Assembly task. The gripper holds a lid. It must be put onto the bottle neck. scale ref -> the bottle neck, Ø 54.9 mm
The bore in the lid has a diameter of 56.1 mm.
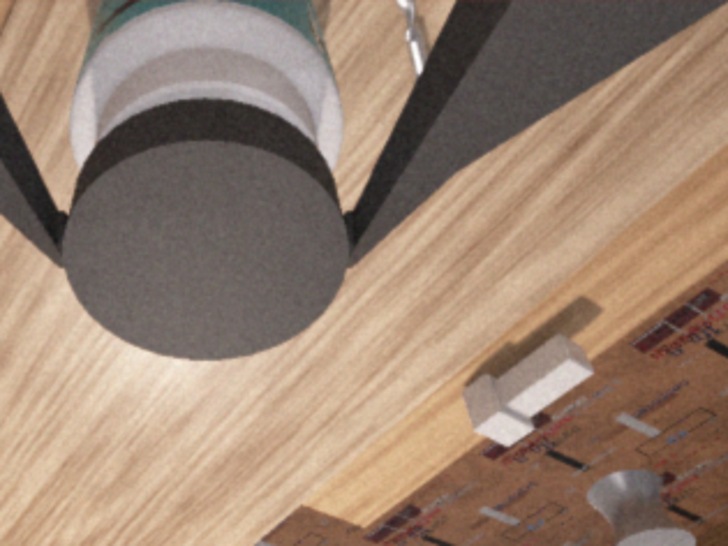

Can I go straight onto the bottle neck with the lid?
Yes. It's lined up and straight, so push it straight on.

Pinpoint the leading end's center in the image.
(205, 215)

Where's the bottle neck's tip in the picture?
(206, 189)

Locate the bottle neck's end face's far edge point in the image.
(206, 274)

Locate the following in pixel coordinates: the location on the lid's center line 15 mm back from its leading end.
(205, 258)

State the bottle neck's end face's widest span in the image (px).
225 px

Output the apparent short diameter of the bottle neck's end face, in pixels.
186 px

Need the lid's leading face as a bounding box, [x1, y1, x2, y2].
[73, 97, 337, 311]

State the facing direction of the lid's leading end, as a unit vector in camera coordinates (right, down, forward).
[0.00, -0.63, 0.78]

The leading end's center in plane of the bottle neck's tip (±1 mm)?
No

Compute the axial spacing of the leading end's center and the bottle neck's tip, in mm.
10 mm

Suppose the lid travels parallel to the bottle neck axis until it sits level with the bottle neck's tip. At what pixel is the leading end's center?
(205, 190)

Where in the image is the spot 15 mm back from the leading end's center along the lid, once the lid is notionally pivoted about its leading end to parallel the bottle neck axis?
(205, 258)

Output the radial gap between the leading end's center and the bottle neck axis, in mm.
0 mm
